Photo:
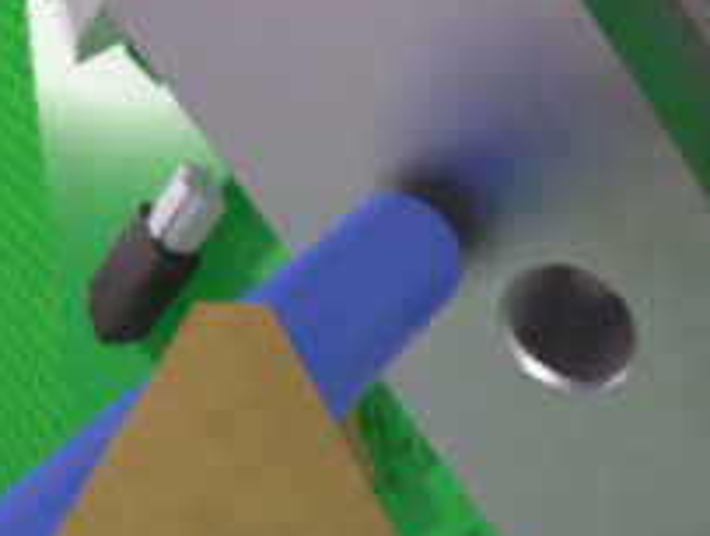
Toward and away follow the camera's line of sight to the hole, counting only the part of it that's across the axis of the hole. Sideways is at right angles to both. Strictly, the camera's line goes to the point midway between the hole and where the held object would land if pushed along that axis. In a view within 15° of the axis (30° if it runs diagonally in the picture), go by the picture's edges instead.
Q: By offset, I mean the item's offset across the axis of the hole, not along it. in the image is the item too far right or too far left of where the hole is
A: too far left
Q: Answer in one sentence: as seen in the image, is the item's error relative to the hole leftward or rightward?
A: Its error is leftward.
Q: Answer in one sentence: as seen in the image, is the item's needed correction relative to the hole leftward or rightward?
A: Its needed correction is rightward.
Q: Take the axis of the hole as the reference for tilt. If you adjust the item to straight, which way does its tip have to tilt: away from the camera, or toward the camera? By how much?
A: Toward the camera, 5 degrees
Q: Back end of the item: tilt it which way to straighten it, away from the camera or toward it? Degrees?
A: Away from the camera, 5°
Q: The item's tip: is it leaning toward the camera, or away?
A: away
